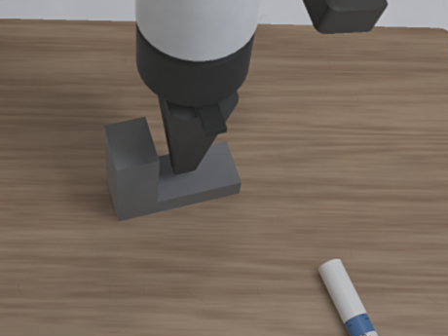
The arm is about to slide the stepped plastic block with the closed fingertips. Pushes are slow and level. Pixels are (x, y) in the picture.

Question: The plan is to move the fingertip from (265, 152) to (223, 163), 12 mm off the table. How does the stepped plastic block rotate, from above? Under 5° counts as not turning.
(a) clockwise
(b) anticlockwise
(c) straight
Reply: c

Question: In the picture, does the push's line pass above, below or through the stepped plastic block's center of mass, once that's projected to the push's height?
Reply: Through it

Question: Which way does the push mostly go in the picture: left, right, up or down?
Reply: left
